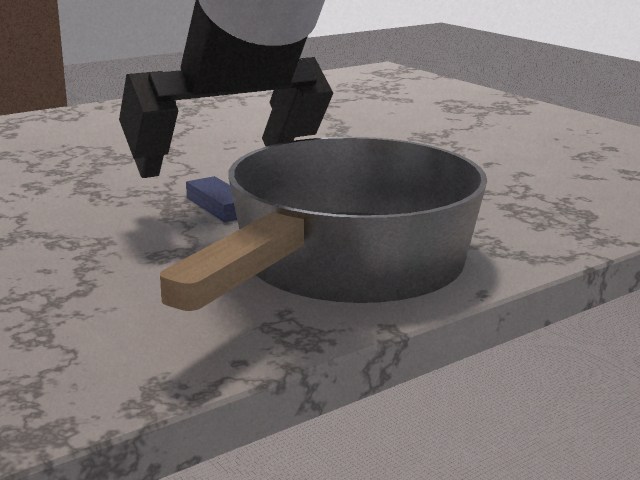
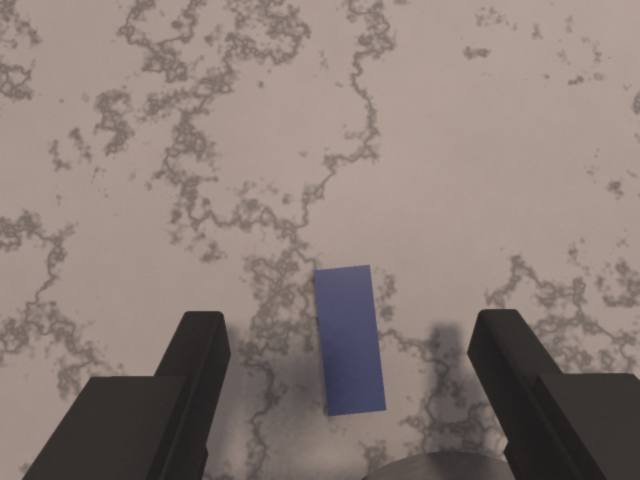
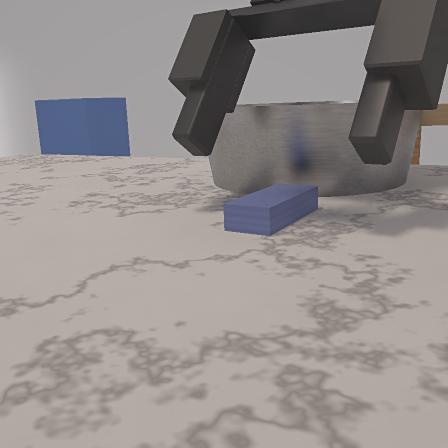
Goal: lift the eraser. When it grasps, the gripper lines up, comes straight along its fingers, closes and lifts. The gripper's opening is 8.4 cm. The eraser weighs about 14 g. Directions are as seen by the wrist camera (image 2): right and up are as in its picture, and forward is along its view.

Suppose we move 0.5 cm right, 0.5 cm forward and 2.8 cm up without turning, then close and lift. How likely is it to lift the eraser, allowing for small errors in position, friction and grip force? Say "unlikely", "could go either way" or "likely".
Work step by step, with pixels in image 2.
Open fingertips: (245, 250) and (476, 249)
Their height above the table: 3.3 cm
Way in: clear.
Between the pads: nothing. They close 2.4 cm to the side of it.
Answer: unlikely

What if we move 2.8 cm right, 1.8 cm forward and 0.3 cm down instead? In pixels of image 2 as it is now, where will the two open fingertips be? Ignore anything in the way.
(310, 326) and (521, 325)
